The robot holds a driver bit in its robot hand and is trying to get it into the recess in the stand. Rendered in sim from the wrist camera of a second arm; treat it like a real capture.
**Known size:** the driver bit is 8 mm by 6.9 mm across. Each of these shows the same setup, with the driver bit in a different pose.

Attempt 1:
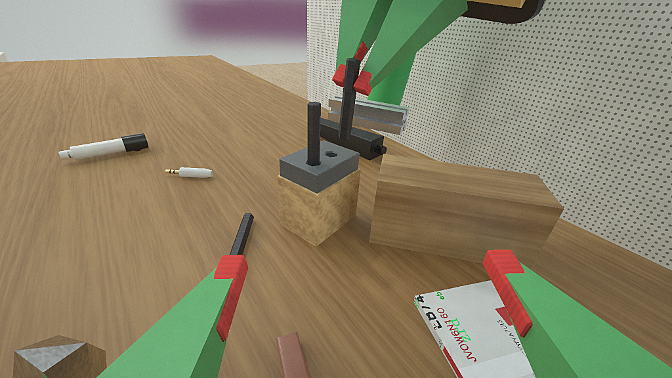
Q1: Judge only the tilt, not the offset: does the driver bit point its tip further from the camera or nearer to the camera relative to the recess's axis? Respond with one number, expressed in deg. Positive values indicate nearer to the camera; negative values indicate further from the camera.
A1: -3
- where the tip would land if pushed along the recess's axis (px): [342, 156]
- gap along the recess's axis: 13.3 mm

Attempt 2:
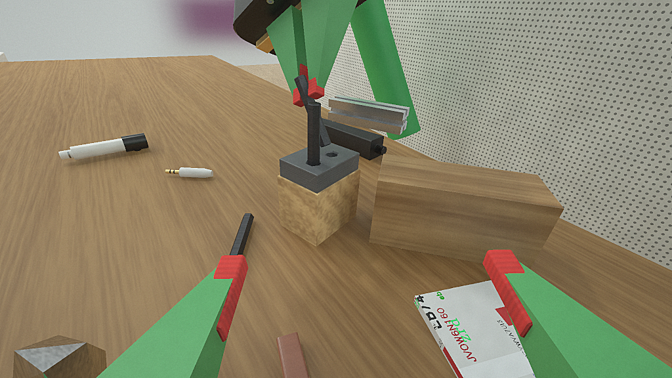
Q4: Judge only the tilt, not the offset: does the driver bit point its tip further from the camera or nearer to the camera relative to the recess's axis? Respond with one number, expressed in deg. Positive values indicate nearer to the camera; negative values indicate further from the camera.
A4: 18
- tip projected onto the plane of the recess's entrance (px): [326, 151]
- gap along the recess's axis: 4.4 mm

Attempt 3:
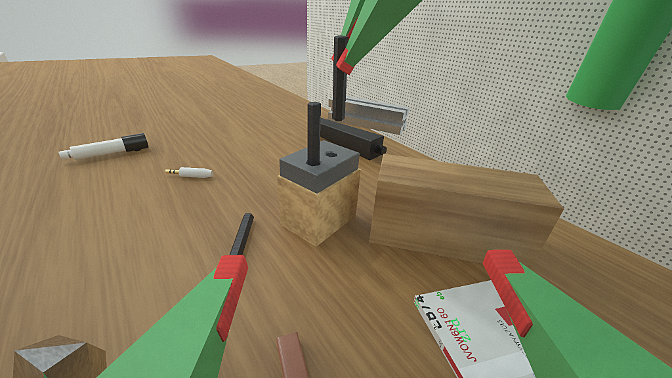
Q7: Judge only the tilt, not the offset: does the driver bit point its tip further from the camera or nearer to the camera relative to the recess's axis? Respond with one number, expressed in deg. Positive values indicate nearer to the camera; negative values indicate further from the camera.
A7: -4
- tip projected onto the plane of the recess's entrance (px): [336, 153]
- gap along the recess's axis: 23.9 mm

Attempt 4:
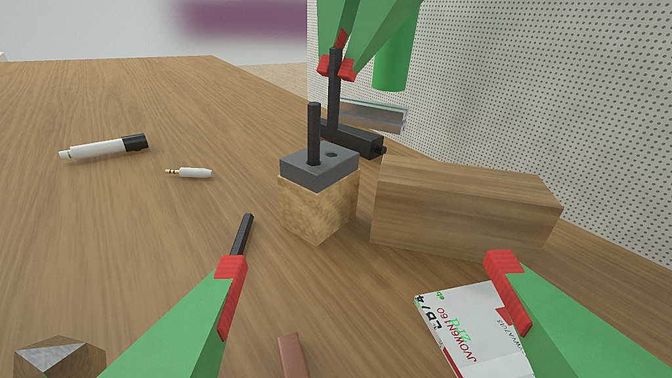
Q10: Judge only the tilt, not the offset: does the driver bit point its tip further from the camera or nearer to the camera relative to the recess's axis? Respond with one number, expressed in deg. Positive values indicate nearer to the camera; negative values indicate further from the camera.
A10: 0
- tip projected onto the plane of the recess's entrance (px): [331, 153]
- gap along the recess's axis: 17.9 mm

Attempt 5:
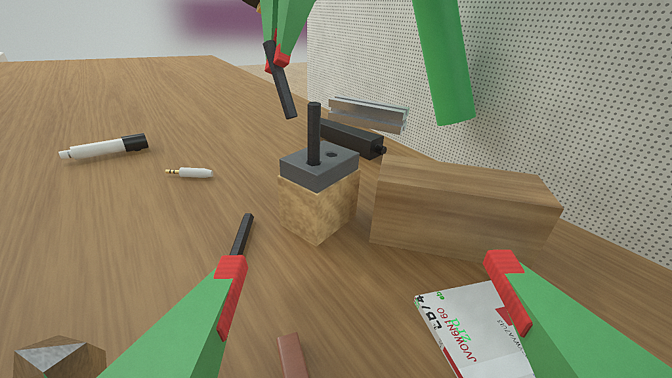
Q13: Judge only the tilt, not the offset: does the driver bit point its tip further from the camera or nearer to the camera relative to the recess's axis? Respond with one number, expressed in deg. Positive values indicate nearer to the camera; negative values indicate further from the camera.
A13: 20
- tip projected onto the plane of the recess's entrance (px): [293, 149]
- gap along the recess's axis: 22.1 mm

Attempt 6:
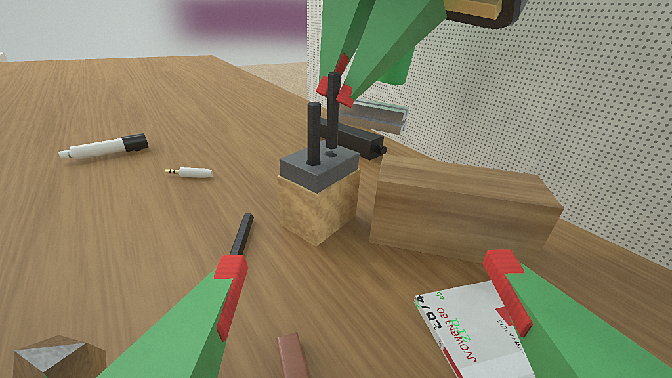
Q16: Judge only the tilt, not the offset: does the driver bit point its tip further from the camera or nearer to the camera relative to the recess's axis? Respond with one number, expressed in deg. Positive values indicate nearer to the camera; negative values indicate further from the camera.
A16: -1
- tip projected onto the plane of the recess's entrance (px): [331, 153]
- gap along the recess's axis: 4.9 mm
